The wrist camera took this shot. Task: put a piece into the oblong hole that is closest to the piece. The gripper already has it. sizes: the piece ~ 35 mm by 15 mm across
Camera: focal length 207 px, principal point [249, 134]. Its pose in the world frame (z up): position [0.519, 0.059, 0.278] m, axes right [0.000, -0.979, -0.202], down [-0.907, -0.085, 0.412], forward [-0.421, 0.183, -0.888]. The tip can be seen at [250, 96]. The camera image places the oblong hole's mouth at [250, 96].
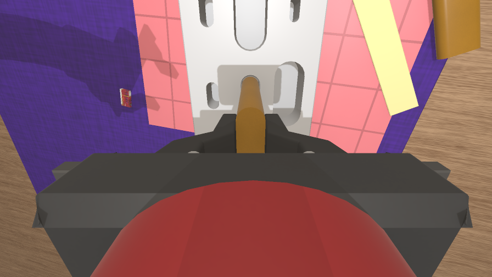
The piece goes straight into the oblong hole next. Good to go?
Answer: Yes. It's lined up and straight, so slide it straight in.

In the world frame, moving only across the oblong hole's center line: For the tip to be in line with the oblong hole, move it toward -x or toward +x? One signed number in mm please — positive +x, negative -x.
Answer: 0.0

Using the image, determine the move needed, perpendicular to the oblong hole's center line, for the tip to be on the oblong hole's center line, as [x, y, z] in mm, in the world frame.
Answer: [0.0, -0.1, 0.0]

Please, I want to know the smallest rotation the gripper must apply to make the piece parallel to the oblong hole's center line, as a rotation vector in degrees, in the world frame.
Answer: [0, 0, 0]

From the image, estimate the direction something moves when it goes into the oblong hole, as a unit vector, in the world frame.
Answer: [0.00, 0.20, -0.98]
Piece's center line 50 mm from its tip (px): [250, 113]
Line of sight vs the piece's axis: 14°
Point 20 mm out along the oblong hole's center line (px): [250, 102]

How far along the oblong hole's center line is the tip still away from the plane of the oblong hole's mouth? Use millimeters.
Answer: Unclear from nearly end-on: about 0 to 16 mm. A look from the side would help.
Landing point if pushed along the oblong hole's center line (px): [250, 96]
